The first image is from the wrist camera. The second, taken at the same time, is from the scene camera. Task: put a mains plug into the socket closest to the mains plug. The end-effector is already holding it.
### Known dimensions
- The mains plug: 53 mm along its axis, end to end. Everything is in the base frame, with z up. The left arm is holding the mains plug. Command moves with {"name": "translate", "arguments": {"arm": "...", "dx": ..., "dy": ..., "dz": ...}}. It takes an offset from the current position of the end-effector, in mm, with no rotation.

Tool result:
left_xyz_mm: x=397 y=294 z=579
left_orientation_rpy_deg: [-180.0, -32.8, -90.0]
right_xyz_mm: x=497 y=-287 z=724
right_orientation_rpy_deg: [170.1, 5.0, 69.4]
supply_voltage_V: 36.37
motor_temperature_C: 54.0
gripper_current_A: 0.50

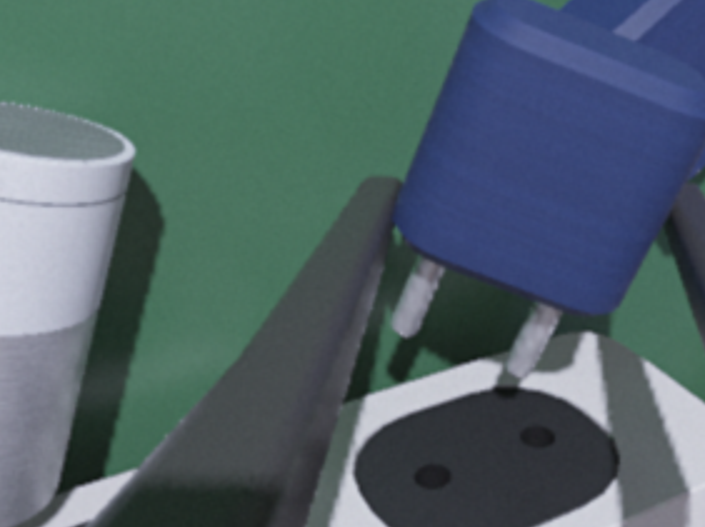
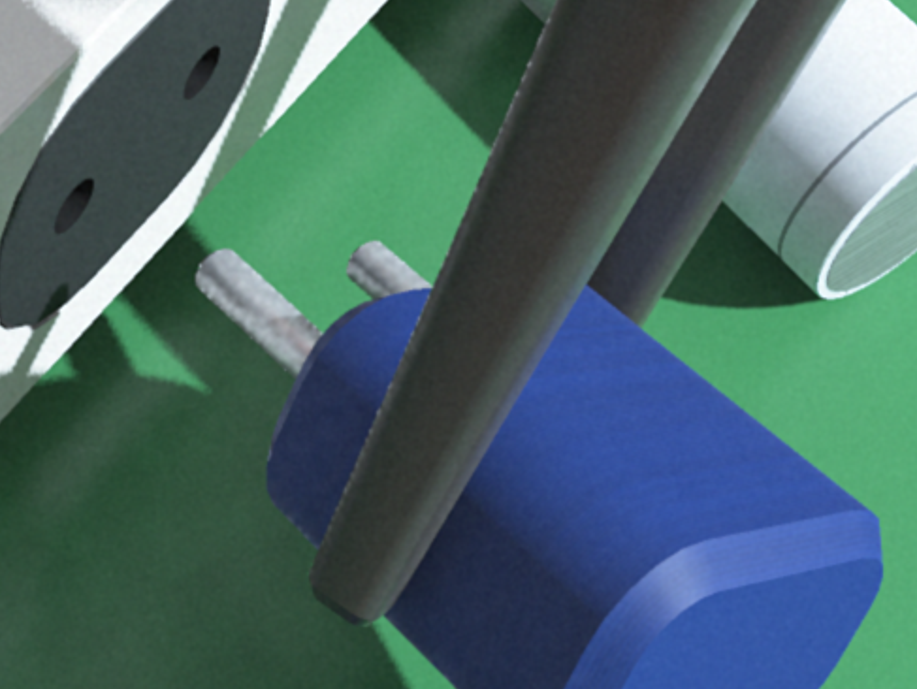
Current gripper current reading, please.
0.50 A

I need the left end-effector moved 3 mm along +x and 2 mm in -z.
{"name": "translate", "arguments": {"arm": "left", "dx": 3, "dy": 0, "dz": -2}}
